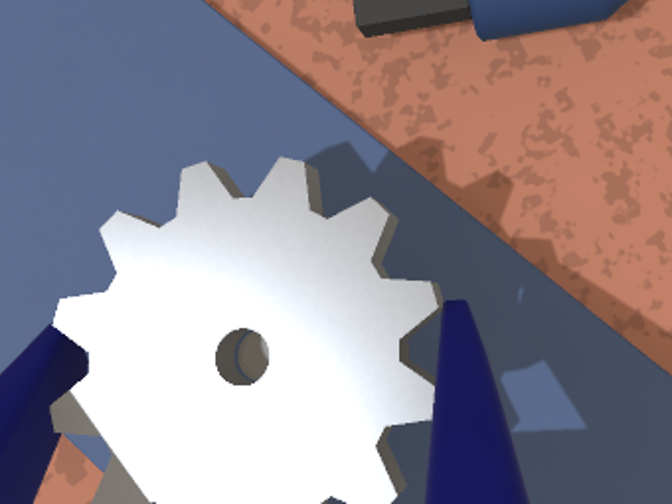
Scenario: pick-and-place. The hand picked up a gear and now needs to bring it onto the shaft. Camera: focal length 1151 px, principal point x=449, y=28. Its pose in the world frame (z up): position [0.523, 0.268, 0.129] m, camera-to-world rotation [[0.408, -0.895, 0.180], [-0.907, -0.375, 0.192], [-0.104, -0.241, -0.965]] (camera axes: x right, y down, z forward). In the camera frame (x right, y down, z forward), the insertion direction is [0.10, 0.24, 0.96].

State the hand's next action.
It's lined up and straight, so guide it straight on.
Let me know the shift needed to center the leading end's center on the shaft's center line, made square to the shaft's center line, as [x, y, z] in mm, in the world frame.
[0.0, 0.0, 0.0]
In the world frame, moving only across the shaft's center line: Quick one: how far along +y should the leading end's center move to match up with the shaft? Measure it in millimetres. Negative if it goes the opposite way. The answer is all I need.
0
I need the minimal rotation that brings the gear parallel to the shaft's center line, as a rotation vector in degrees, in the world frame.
[0, 0, 0]
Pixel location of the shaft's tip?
x=260, y=355
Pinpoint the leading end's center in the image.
x=260, y=355
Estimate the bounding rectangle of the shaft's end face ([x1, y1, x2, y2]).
[242, 336, 278, 374]
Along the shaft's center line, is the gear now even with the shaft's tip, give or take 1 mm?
Yes
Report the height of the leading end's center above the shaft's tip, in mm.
0 mm
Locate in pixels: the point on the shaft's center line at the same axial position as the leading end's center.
x=260, y=355
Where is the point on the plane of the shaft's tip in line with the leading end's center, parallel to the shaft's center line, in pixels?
x=260, y=355
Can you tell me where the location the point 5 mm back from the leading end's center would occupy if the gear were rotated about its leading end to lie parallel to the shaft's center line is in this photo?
x=249, y=356
